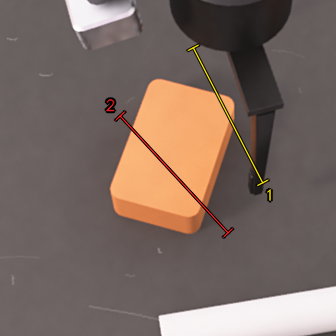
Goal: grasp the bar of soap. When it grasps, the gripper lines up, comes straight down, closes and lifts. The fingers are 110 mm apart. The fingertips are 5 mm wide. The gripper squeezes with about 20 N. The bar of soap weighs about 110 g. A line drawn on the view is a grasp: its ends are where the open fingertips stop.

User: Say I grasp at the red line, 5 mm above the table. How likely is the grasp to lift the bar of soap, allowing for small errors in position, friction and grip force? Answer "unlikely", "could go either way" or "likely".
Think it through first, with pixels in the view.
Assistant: Open fingertips: (120, 115) and (228, 232)
Way in: clear.
The fingers overlap it by 21 mm from their tips.
Width at the pads: 72 mm
Once gripped, the pads press on it about 25° from head-on.
Weight: about 110 g
Center of mass: (174, 155), 7 mm horizontally from the middle of where it's gripped
The pads can hold that.
Answer: likely
